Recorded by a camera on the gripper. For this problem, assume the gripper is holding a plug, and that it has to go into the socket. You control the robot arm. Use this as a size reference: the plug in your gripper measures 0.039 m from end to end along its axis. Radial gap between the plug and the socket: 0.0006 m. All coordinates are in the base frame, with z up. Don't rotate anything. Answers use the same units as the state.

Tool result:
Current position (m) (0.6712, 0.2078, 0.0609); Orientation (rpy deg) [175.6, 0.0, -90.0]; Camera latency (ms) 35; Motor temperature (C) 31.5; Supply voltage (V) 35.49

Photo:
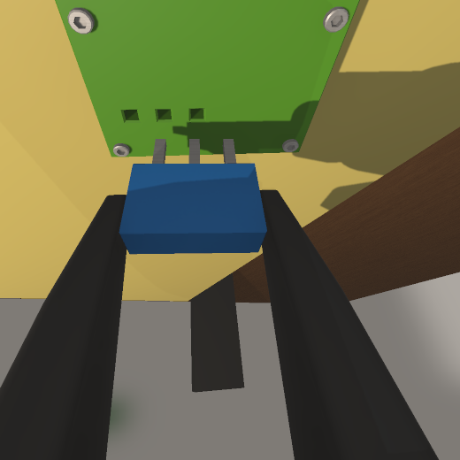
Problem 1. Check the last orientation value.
[175.6, 0.0, -90.0]
